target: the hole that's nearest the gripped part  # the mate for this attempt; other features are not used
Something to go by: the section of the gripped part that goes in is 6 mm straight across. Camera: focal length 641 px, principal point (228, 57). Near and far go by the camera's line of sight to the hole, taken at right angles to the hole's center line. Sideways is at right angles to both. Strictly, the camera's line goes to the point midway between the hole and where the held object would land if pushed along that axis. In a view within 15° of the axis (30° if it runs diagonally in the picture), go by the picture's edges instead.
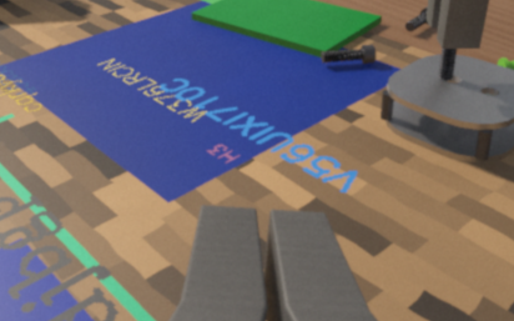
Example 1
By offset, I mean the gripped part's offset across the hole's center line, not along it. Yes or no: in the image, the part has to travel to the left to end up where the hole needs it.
No
